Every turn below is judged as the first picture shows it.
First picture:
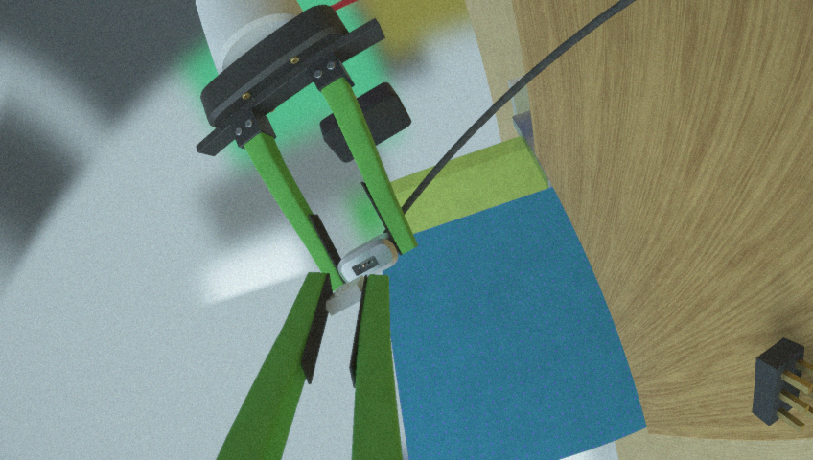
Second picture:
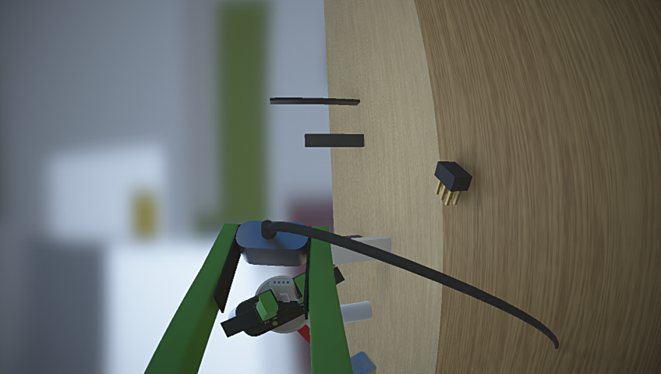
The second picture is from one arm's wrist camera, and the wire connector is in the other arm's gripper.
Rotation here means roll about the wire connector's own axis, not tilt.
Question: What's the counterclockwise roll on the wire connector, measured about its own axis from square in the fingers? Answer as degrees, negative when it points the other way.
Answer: 31

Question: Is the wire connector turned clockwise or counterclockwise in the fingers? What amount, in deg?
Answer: Counterclockwise, 31°

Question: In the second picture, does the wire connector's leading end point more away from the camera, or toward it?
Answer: Toward
